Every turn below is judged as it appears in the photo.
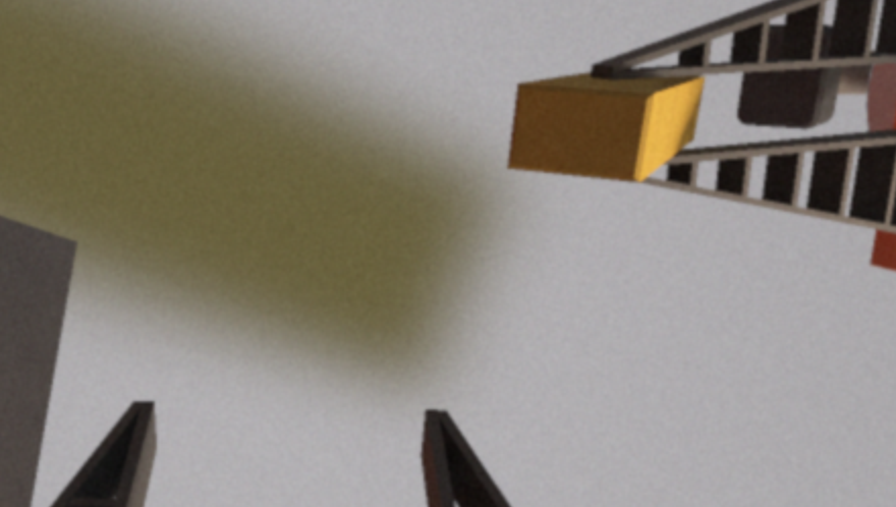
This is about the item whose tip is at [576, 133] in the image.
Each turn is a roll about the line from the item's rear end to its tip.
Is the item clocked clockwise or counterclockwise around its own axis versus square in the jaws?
Clockwise
